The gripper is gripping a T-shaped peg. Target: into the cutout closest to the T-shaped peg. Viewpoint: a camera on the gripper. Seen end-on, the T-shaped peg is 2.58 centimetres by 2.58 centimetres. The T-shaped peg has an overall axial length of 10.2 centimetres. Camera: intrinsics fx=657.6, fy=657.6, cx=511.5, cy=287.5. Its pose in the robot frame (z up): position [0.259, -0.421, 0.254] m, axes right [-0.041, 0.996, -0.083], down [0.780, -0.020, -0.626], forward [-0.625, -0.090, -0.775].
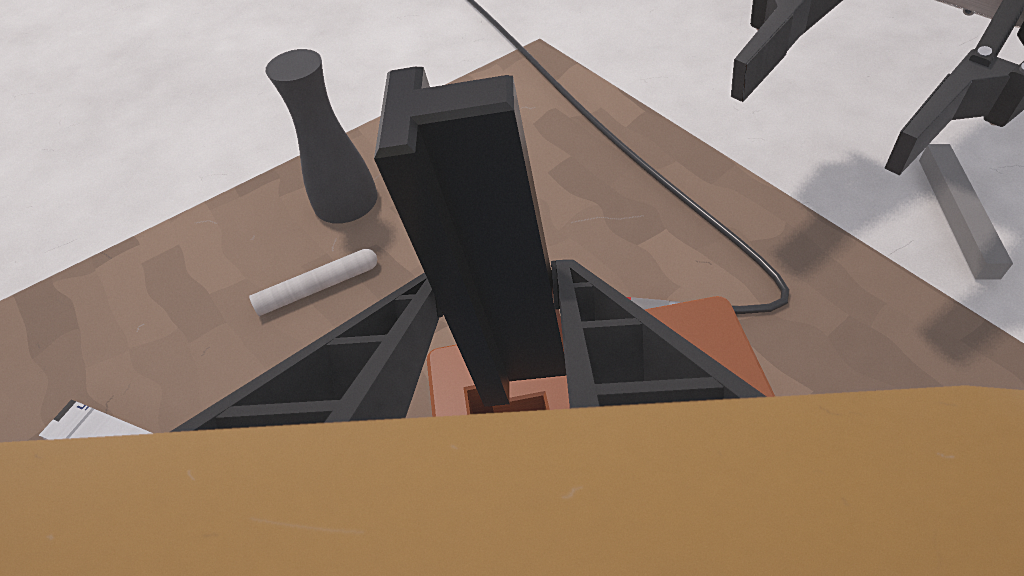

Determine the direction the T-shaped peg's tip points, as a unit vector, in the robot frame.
[-0.04, 0.08, -1.00]
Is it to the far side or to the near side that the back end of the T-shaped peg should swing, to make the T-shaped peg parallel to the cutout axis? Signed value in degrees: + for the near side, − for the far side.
-1
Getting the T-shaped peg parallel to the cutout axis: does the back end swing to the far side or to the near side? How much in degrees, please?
1 deg to the far side
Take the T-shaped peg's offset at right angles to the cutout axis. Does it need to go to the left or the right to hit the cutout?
left
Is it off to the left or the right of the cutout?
right
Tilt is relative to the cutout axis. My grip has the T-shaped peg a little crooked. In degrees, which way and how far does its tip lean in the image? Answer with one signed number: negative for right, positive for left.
-5°
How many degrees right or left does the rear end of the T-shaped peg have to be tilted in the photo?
5° right.
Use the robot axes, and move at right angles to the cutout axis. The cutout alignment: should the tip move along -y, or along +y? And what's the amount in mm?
7.8 mm -y
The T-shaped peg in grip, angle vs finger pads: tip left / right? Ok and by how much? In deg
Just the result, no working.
5 deg right
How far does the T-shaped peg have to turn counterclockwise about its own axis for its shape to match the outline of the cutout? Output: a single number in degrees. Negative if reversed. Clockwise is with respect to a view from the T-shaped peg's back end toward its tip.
9
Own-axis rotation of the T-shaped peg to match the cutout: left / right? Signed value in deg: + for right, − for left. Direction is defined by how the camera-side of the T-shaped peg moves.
9
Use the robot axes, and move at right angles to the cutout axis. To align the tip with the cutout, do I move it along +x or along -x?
+x
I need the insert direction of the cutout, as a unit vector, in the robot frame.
[0.00, 0.00, -1.00]
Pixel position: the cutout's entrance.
[508, 414]
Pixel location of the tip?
[526, 366]
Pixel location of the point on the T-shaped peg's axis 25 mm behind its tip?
[512, 322]
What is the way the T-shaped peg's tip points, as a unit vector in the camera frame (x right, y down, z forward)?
[0.17, 0.59, 0.79]
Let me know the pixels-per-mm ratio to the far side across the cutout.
2.6
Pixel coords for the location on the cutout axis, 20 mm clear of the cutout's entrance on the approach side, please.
[503, 384]
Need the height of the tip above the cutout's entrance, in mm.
27.9
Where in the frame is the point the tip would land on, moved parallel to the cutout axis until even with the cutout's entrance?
[531, 410]
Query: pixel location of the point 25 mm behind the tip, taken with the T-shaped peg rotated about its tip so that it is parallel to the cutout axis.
[520, 319]
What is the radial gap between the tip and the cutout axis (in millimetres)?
8.0
